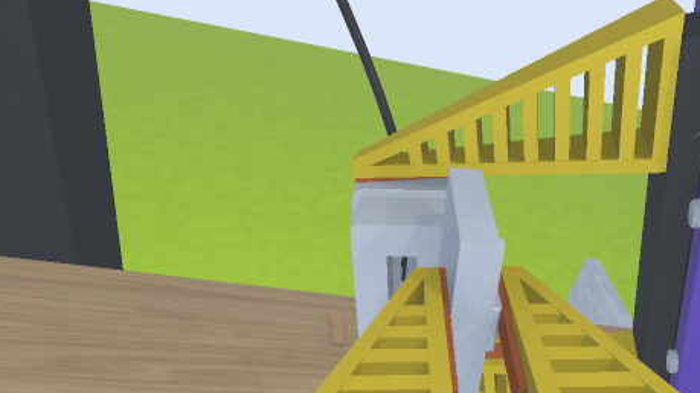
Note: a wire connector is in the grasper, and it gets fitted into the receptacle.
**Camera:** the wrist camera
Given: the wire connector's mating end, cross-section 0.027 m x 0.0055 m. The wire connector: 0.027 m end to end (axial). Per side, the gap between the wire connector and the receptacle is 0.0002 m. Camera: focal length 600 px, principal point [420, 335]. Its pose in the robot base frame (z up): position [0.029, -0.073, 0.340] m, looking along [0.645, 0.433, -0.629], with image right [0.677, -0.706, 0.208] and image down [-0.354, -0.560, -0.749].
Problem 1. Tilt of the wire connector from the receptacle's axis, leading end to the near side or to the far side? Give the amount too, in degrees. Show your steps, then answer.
Leading end at [456, 239]
20 mm back along its center line: [465, 301]
If it were straight, that would be at [456, 301]
The difference has a component of 0.4 px to the near side
At about 5.31 px/mm, that's 0.4 / 5.31 = 0.1 mm
Its tail end leans asin(0.1 / 20) = 0° that way
Answer: 0°

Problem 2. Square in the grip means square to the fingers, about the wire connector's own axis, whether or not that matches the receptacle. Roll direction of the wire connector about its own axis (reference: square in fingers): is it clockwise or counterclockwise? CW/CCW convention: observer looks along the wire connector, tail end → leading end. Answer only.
clockwise

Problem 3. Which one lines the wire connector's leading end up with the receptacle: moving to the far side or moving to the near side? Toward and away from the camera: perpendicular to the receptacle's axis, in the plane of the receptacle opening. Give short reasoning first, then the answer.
Leading end at [456, 239], receptacle at [403, 314]
Gap along the axis ≈ 2.6 mm
Pushed straight in, it lands at [456, 232]
Its miss has a component of 85.3 px to the near side
Scale that way ≈ 4.35 px/mm
Offset = 85.3 / 4.35 = 19.6 mm
Answer: far side

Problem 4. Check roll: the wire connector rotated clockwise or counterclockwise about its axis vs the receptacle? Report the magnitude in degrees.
clockwise, 4°

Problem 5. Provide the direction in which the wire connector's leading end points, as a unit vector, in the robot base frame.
[0.71, 0.70, -0.04]

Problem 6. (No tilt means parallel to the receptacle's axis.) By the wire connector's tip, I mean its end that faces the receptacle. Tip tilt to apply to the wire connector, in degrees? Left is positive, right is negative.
-4°

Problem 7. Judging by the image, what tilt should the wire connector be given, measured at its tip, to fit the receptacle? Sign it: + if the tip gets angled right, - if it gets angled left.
4°
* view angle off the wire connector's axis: 29°
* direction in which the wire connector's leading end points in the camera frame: [-0.02, -0.61, 0.79]
